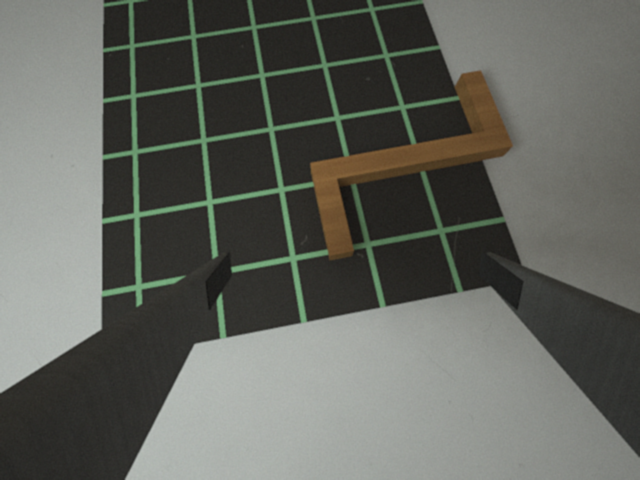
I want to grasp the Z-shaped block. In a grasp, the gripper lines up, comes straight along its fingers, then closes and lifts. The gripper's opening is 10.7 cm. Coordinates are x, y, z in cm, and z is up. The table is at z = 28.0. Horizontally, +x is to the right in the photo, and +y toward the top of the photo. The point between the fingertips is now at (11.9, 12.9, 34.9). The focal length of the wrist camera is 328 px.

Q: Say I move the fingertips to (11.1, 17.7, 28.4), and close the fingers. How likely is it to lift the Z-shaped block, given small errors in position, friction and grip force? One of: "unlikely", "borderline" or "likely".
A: likely

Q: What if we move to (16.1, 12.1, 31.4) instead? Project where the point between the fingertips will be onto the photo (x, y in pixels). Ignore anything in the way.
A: (429, 292)

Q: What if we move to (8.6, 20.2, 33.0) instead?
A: (287, 141)
